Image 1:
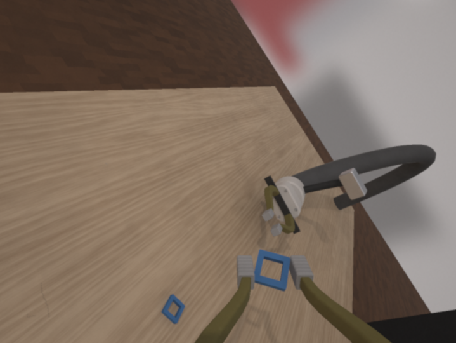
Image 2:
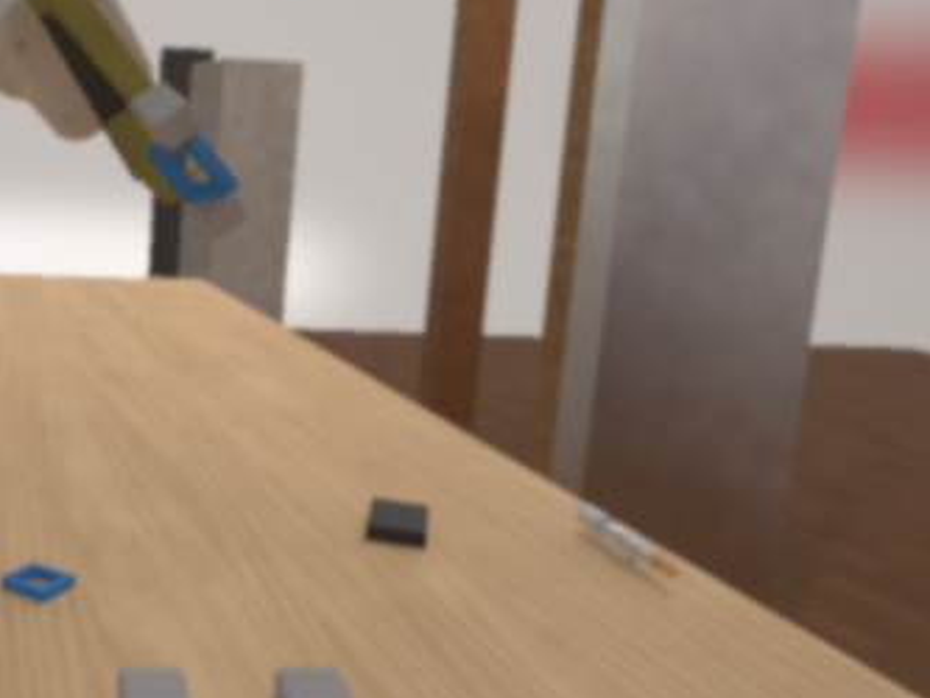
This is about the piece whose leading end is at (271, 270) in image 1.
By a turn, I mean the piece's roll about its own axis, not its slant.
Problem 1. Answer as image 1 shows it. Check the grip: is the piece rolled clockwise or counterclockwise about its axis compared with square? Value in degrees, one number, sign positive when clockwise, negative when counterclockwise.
16
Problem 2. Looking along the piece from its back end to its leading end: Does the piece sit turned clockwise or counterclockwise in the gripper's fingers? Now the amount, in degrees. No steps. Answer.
16 degrees clockwise
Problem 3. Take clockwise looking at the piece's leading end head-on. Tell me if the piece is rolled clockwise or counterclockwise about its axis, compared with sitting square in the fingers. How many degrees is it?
16 degrees counterclockwise
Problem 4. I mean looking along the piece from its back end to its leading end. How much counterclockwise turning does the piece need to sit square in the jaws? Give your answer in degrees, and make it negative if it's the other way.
16
